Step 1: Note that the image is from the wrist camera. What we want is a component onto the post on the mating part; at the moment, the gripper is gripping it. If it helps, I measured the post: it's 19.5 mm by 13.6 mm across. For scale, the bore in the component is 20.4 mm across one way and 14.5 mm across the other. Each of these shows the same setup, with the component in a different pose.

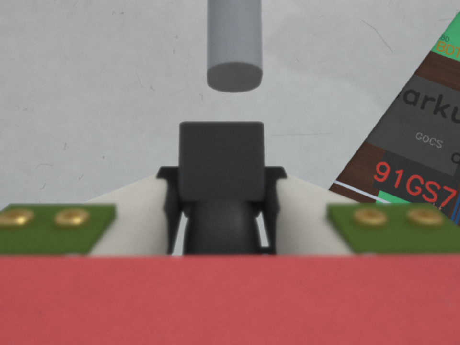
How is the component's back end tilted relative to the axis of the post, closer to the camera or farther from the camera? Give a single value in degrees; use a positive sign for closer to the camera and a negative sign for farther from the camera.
3.5
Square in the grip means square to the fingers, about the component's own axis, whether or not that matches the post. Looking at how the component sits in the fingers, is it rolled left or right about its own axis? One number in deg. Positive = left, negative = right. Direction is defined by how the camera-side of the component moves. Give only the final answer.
0.0
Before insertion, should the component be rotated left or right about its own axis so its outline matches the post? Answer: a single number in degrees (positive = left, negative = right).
0.0
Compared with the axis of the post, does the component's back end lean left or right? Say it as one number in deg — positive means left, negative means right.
-0.2
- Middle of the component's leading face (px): (221, 138)
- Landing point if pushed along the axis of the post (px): (221, 84)

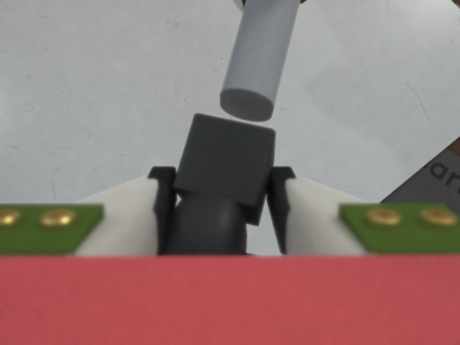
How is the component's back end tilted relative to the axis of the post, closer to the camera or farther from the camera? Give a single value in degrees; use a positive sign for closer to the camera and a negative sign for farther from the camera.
1.4
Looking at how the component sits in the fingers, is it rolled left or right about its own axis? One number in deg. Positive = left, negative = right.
5.5
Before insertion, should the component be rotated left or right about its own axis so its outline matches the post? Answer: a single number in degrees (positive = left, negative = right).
-5.4
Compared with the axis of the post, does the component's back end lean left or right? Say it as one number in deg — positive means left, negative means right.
0.3
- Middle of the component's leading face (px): (237, 139)
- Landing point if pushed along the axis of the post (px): (245, 110)

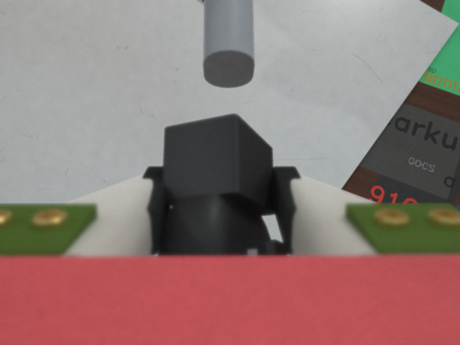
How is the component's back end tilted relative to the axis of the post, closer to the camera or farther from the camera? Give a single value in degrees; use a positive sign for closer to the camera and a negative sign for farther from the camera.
0.0
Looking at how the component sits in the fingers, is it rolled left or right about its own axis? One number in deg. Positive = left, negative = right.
25.3
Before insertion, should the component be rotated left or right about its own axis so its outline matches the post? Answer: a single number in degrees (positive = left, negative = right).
-25.3
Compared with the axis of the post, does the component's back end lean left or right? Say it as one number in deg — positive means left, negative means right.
0.0
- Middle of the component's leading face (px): (221, 138)
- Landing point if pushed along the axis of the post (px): (221, 68)
